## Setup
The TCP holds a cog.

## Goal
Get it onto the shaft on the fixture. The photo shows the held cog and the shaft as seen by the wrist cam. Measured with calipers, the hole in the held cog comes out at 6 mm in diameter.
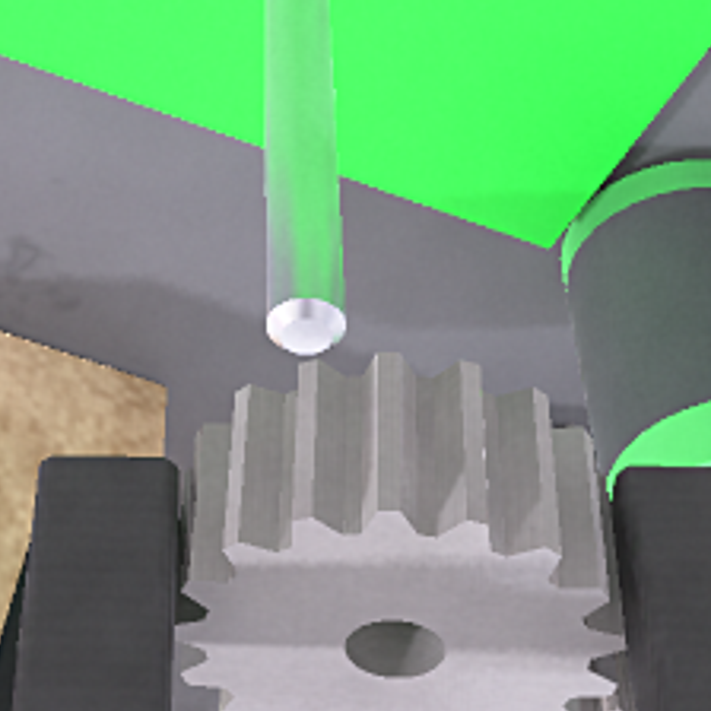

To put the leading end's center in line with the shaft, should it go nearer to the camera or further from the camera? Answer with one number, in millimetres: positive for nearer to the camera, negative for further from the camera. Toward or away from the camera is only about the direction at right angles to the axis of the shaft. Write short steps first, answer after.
Leading end at [394, 490], shaft at [306, 336]
Gap along the axis ≈ 12.5 mm
Pushed straight on, it lands at [383, 338]
Its miss has a component of 4.9 px further from the camera
Scale that way ≈ 9.73 px/mm
Offset = 4.9 / 9.73 = 0.5 mm
Final answer: 0.5

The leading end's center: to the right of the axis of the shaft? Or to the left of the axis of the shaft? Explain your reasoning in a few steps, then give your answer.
Leading end at [394, 490], shaft at [306, 336]
Gap along the axis ≈ 12.5 mm
Pushed straight on, it lands at [383, 338]
Its miss has a component of 76.8 px to the right
Scale that way ≈ 14.26 px/mm
Offset = 76.8 / 14.26 = 5.4 mm
Final answer: Right

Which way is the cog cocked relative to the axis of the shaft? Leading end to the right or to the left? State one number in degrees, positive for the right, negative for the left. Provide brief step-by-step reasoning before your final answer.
Leading end at [394, 490]
10 mm back along its center line: [394, 634]
If it were straight, that would be at [404, 632]
The difference has a component of 9.5 px to the left
At about 16.7 px/mm, that's 9.5 / 16.7 = 0.6 mm
Its rear end leans asin(0.6 / 10) = 3° that way, so its leading end points to the right
Final answer: 3

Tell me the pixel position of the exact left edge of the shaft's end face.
[280, 337]

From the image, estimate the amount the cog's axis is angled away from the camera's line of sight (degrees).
55

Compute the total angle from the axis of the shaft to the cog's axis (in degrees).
4

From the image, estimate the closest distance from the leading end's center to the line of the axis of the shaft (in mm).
5.4
